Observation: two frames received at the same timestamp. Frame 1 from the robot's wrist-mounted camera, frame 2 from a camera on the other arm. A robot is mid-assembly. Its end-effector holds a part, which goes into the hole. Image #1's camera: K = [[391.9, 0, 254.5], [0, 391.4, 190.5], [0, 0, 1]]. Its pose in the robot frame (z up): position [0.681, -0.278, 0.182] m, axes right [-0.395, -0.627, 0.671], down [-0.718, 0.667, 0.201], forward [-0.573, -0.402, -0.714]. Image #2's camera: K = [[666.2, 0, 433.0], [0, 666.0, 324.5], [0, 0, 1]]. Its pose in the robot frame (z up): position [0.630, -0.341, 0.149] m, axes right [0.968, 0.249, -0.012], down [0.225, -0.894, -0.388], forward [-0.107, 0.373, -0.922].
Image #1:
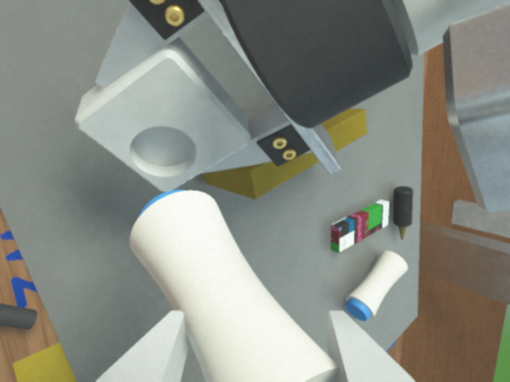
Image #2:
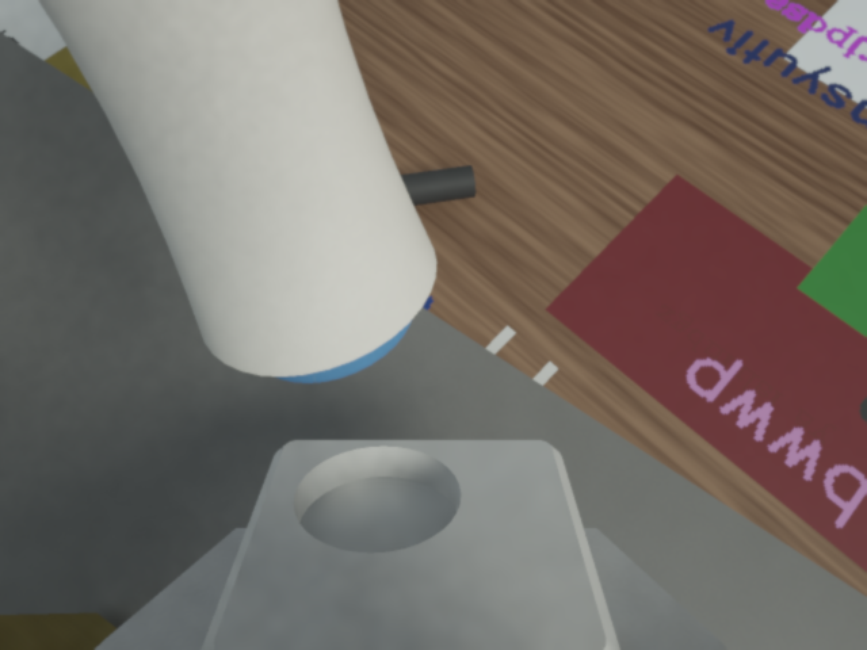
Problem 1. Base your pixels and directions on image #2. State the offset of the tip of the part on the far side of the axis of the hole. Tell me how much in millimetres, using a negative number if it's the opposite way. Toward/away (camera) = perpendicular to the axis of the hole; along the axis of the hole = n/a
+2.0
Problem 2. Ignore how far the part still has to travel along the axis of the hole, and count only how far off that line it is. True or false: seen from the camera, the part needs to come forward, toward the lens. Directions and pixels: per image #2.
True
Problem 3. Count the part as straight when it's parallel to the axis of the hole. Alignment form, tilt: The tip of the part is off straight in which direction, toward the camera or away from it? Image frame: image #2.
The tip is off straight by 20° away from the camera.
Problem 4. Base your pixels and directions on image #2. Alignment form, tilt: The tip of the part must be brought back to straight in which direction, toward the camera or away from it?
The tip must be brought back 20° toward the camera.
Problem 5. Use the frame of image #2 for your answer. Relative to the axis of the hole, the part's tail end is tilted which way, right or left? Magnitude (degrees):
Left, 13°
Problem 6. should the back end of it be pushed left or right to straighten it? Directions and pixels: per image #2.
right
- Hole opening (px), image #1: [163, 152]
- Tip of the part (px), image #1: [169, 217]
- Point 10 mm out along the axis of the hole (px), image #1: [162, 169]
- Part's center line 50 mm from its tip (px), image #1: [237, 328]
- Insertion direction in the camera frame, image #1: [-0.13, -0.71, 0.69]
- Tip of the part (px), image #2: [331, 316]
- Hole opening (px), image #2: [378, 493]
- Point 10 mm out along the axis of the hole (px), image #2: [375, 440]
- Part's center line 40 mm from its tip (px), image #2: [213, 35]
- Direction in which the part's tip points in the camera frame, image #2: [0.19, 0.70, 0.69]
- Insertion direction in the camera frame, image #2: [0.00, 0.92, 0.40]
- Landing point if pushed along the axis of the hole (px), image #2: [342, 488]
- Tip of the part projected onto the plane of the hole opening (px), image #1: [171, 162]
